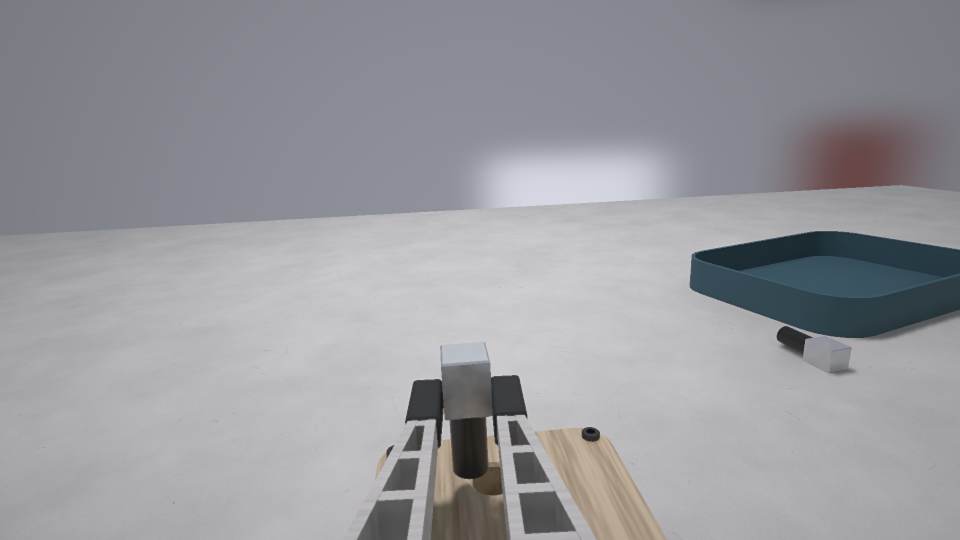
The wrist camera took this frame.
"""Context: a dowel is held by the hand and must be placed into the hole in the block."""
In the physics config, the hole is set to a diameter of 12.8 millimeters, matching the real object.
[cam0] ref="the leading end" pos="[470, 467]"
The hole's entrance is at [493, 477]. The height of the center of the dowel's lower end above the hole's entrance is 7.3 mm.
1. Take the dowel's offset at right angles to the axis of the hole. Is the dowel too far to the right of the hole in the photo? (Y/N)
N
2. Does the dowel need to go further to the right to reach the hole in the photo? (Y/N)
Y
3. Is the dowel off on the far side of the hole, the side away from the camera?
No
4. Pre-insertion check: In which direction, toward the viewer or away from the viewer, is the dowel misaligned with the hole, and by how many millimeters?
Toward the viewer, 4 mm
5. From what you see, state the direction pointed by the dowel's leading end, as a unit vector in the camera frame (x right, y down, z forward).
[0.05, 0.96, 0.27]
